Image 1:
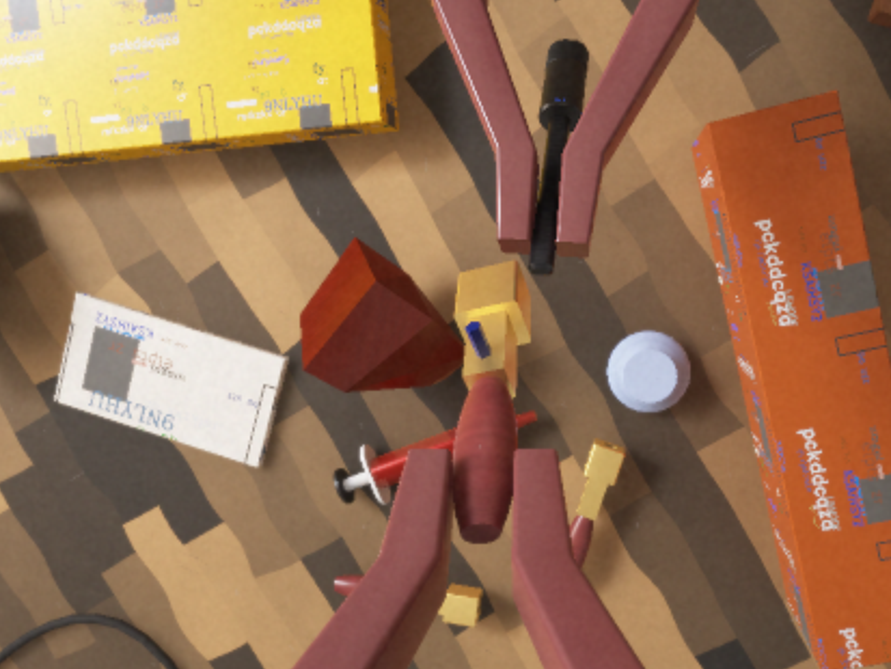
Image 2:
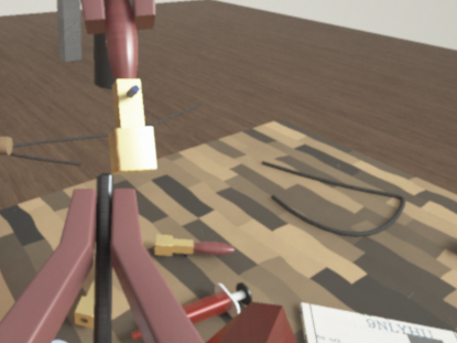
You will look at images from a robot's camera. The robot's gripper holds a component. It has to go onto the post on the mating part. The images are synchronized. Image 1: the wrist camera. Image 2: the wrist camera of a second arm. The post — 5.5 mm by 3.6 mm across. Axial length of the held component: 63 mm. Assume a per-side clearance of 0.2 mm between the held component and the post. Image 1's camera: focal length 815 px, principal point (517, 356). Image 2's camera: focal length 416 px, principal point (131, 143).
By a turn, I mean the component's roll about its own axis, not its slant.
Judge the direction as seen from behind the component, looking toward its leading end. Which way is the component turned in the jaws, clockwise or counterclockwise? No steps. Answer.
counterclockwise

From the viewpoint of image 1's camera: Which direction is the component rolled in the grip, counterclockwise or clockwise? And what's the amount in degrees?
15° counterclockwise
